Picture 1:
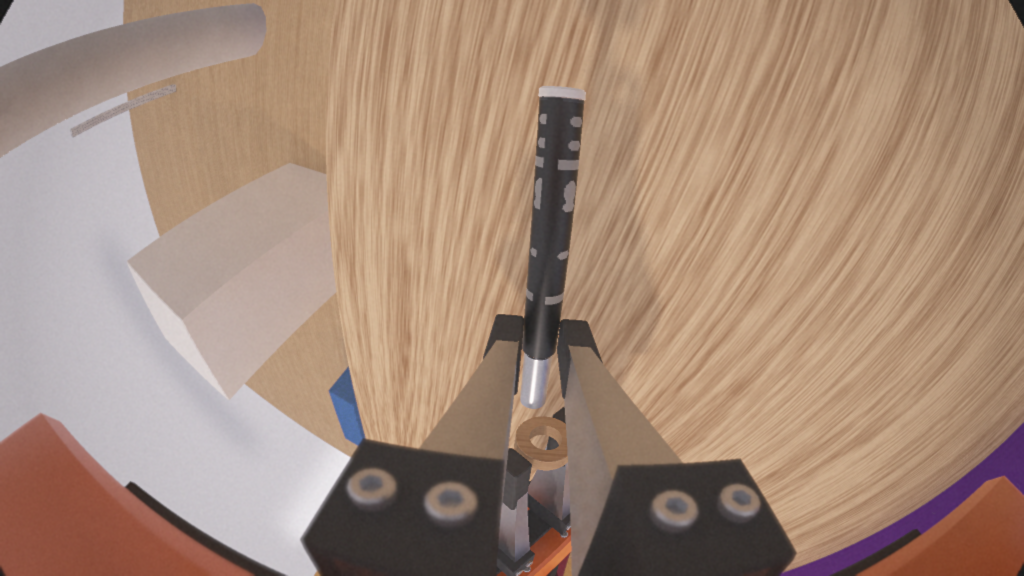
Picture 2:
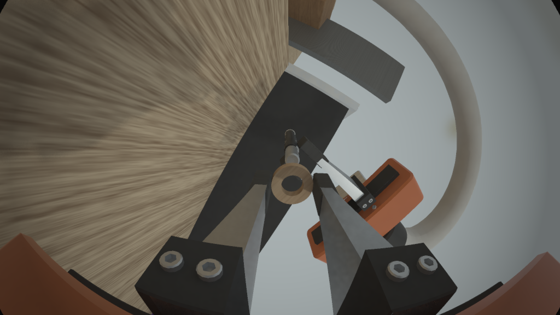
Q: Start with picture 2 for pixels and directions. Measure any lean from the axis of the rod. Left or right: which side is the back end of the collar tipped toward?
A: Right

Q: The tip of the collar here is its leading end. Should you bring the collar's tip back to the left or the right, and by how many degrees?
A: The right, 3°

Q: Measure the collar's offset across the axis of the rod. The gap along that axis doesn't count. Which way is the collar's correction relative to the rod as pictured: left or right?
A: Right

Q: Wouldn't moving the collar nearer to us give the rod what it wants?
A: Yes
